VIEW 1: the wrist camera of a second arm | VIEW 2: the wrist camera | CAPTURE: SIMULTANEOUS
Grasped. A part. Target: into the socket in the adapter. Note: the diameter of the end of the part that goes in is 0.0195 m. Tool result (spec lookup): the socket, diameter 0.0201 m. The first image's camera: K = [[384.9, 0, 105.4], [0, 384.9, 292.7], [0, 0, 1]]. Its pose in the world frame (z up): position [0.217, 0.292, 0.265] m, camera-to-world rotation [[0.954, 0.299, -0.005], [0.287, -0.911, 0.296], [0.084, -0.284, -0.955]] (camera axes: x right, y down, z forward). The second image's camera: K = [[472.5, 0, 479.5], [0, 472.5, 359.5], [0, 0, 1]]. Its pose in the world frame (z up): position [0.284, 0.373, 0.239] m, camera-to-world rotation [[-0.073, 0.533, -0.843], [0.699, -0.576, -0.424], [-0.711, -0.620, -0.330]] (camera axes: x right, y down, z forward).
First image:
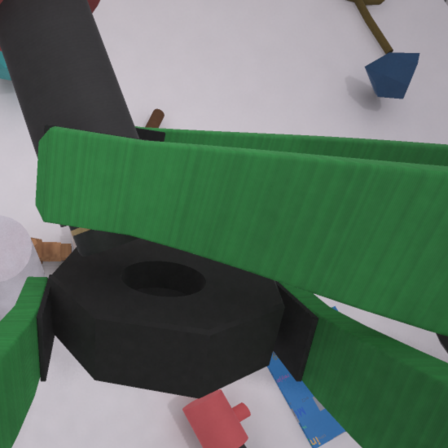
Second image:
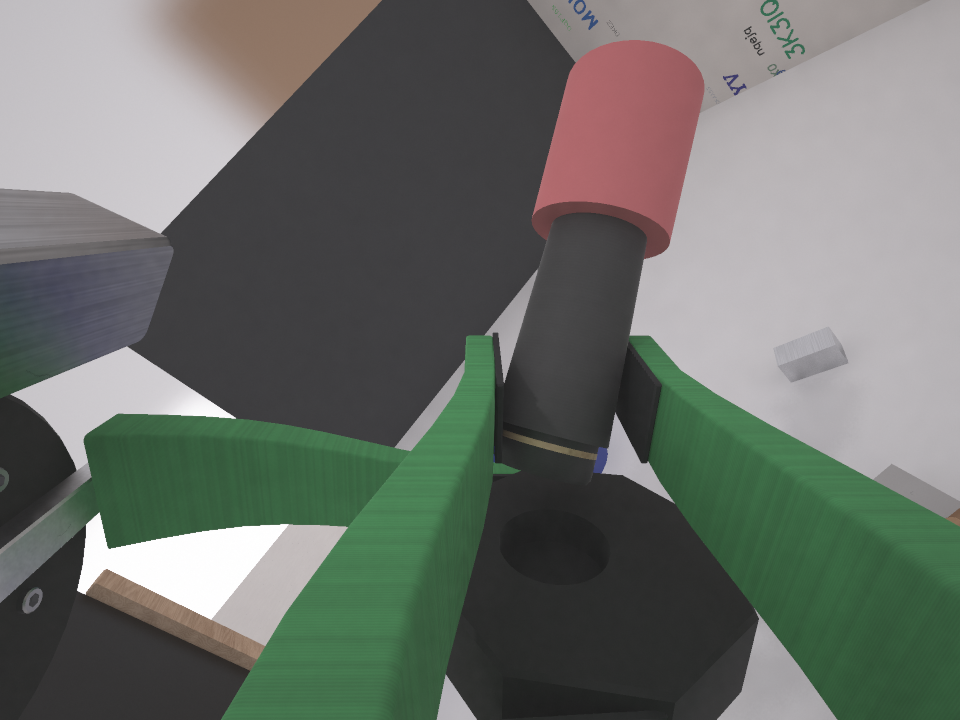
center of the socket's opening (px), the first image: [162, 277]
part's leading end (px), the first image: [121, 242]
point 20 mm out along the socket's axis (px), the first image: [171, 192]
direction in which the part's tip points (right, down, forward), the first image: [0.34, 0.92, 0.17]
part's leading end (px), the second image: [540, 470]
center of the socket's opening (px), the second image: [553, 543]
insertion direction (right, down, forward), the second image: [0.00, 0.95, 0.31]
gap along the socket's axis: 8.8 mm
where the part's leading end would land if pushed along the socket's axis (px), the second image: [538, 508]
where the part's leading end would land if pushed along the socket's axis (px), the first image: [119, 277]
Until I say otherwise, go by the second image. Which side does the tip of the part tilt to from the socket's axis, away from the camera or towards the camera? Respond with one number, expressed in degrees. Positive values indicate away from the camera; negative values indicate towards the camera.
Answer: -25
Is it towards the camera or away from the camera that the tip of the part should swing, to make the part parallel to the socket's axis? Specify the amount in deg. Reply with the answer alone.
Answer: 25° away
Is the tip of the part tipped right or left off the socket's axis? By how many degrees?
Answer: 10° left
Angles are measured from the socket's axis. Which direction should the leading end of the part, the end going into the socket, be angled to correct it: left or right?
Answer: right
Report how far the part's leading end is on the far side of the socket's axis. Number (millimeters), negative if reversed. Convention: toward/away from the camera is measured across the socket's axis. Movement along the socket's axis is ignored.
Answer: +9.9
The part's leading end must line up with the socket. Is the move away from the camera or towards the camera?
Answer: towards
